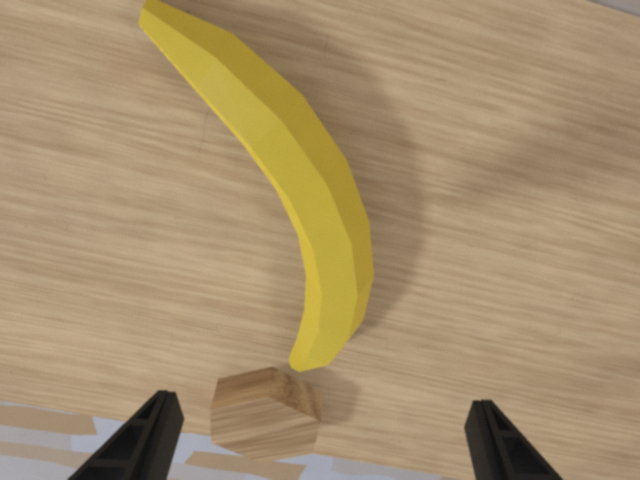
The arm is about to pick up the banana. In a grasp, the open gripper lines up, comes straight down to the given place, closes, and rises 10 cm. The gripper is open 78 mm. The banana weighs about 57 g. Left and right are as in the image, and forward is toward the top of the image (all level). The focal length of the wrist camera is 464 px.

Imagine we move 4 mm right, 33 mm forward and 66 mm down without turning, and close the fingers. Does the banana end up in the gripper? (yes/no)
yes

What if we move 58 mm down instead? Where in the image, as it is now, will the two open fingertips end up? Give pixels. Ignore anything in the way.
[223, 267] and [433, 271]

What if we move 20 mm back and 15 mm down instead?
[204, 398] and [445, 405]

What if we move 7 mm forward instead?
[176, 389] and [472, 398]

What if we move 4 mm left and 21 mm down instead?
[185, 344] and [438, 350]

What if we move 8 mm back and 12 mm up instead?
[173, 462] and [472, 472]
